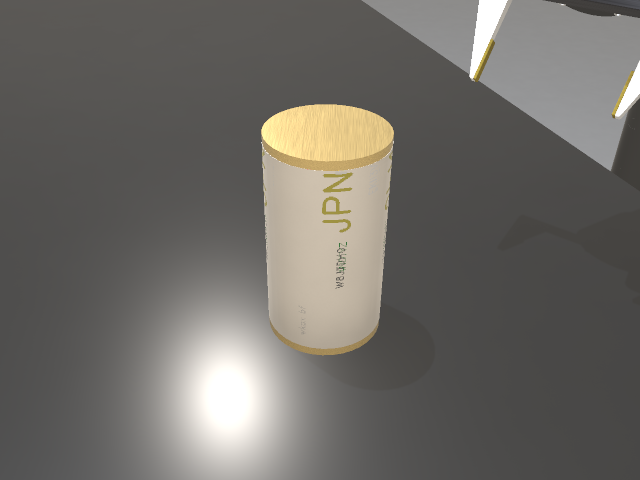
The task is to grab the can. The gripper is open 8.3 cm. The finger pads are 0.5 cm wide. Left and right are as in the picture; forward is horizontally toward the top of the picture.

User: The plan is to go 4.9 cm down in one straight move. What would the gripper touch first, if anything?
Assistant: Nothing
